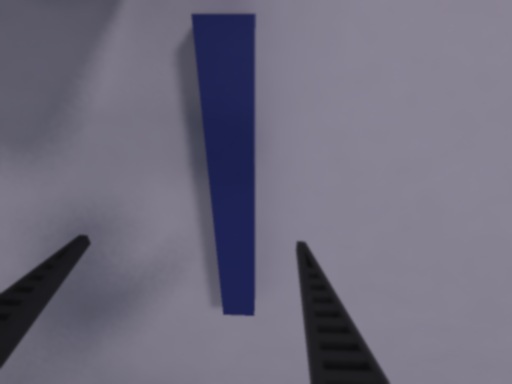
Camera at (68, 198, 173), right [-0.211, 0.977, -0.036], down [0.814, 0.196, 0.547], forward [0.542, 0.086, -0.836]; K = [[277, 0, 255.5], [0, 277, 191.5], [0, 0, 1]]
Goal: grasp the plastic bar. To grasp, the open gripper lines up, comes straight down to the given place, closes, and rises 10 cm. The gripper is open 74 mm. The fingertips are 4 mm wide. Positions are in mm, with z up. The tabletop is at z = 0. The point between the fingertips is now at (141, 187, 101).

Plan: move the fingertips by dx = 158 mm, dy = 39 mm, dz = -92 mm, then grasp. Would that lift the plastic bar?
Yes

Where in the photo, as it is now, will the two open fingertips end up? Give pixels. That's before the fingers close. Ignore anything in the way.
(202, 299) and (279, 301)

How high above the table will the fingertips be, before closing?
9 mm
